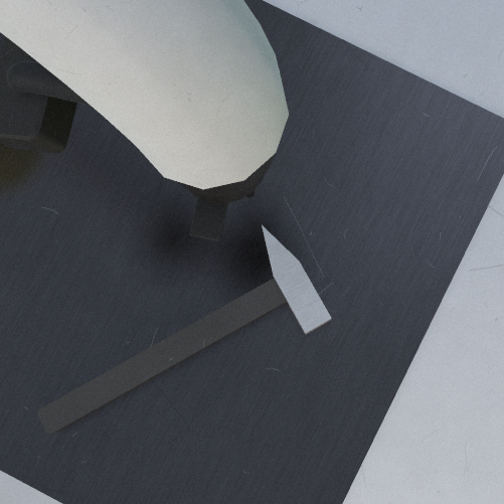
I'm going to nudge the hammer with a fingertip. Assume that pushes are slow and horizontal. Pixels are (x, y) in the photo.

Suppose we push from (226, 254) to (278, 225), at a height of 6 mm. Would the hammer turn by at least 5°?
Yes.
